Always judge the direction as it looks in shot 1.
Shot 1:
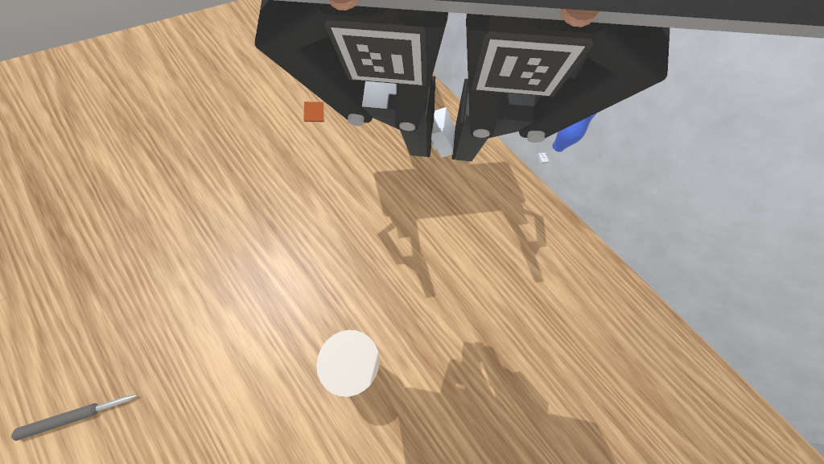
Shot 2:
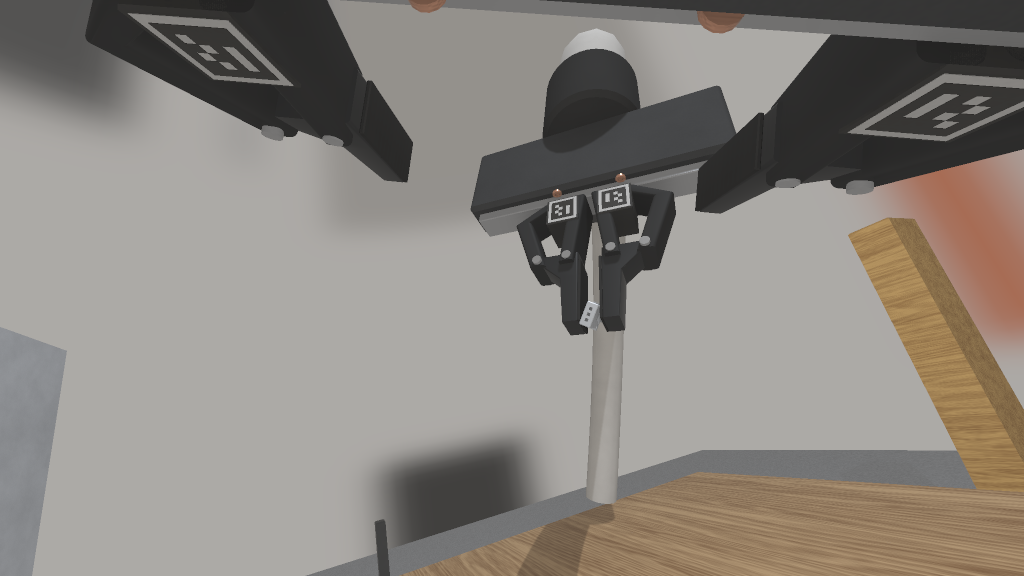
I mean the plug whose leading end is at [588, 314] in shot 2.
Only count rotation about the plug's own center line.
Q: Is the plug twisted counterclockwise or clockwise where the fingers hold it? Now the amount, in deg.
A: counterclockwise, 27.6 degrees
